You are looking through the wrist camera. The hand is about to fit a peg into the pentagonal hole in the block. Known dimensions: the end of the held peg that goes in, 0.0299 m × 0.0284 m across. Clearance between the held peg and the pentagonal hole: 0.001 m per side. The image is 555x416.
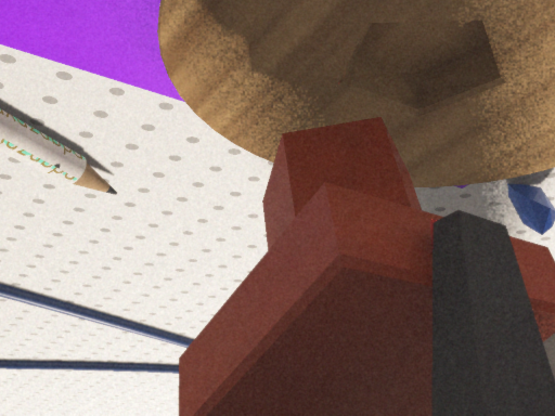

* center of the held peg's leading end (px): [334, 166]
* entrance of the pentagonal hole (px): [423, 68]
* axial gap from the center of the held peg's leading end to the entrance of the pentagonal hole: 14.4 mm
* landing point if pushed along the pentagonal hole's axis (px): [335, 104]
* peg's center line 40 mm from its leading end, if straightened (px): [333, 395]
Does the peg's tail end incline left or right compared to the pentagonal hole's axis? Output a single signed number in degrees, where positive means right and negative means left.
11
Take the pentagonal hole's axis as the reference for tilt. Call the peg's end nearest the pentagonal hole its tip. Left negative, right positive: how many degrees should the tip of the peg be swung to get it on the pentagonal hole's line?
11°
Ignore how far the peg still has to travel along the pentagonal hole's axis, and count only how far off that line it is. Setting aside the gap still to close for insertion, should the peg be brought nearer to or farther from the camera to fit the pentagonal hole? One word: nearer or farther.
nearer
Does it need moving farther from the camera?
No.
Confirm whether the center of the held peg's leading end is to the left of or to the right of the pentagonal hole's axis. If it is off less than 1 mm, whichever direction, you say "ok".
left
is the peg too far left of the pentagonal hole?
yes
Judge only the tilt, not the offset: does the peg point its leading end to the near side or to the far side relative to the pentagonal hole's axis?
far side
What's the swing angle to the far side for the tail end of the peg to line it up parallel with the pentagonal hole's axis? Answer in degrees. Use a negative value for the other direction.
14
